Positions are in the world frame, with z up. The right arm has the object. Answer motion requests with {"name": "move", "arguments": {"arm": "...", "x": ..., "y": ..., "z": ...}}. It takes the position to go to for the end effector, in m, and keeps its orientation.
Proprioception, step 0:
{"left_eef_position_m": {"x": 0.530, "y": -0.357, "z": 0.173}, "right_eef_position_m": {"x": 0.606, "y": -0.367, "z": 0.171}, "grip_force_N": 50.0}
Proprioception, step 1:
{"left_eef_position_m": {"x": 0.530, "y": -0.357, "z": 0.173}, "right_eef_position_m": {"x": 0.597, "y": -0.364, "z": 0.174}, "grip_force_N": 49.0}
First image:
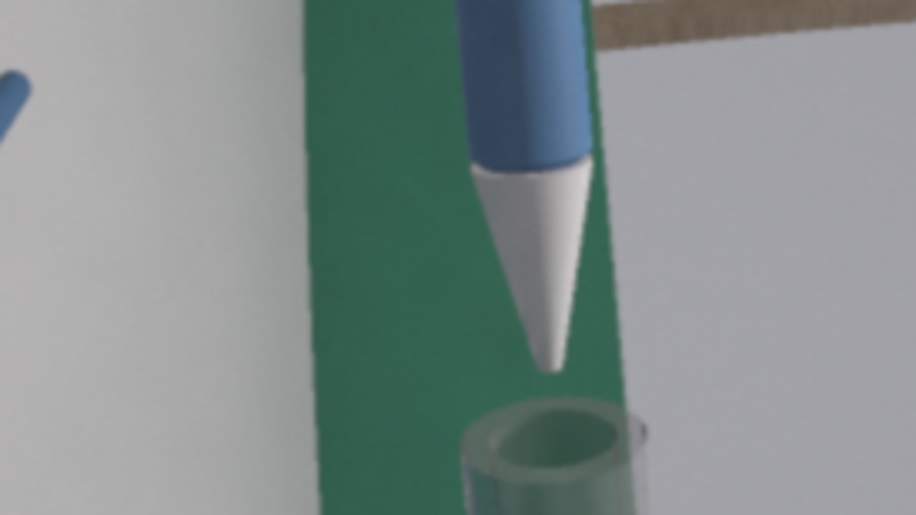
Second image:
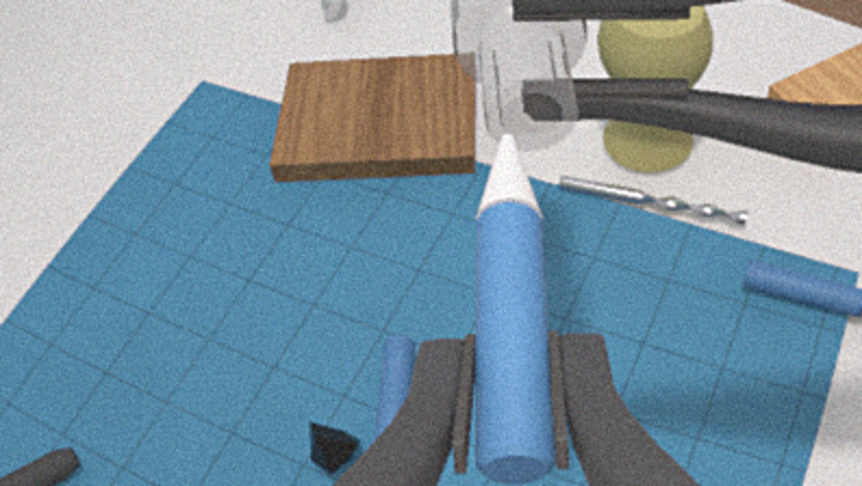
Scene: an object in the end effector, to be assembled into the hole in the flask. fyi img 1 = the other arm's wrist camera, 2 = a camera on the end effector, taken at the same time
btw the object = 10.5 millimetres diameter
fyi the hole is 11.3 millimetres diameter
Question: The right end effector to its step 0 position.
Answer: {"name": "move", "arguments": {"arm": "right", "x": 0.606, "y": -0.367, "z": 0.171}}
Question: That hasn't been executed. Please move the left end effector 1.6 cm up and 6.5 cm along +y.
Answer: {"name": "move", "arguments": {"arm": "left", "x": 0.530, "y": -0.292, "z": 0.189}}
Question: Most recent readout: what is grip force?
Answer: 49.0 N
